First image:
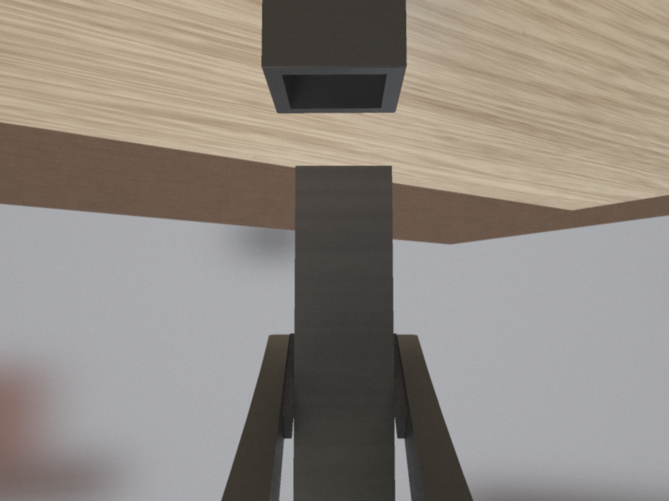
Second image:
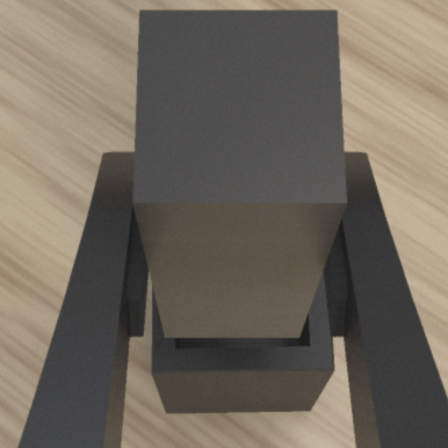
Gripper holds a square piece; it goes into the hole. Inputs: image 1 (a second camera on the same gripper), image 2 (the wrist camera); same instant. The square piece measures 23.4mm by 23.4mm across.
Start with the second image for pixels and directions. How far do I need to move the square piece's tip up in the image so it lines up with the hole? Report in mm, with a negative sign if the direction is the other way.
3.7
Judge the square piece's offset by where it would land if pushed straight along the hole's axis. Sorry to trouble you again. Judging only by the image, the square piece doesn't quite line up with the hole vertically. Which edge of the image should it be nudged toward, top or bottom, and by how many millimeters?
Top, 3.7 mm
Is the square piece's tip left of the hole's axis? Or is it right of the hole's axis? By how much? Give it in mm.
Left, 2.1 mm
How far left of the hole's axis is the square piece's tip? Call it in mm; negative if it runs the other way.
2.1
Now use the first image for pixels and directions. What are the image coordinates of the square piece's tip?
(343, 176)
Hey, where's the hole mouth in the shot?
(335, 92)
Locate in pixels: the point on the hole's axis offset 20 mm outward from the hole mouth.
(335, 165)
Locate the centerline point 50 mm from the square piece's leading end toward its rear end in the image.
(343, 370)
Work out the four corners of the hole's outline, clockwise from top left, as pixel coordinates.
(281, 74), (386, 74), (381, 108), (290, 108)
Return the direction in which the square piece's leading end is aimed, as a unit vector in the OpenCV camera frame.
[0.00, -0.99, 0.11]
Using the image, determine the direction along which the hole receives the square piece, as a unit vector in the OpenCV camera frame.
[0.00, -0.99, 0.11]
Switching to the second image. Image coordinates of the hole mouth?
(240, 279)
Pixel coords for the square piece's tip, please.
(231, 270)
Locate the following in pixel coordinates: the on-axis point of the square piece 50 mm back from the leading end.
(235, 188)
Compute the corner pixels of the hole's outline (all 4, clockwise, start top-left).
(174, 216), (303, 213), (310, 346), (175, 348)
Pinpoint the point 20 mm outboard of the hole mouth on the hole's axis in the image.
(242, 255)
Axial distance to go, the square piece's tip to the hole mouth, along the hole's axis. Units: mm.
23.8 mm
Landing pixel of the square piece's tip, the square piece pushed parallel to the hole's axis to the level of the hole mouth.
(230, 298)
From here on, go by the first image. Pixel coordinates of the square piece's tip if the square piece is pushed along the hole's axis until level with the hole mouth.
(342, 88)
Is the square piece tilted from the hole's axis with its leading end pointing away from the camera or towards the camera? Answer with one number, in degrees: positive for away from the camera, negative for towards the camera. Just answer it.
0
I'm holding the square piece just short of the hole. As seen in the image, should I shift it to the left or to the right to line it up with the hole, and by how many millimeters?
To the left, 2.1 mm
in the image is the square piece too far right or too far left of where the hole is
too far right
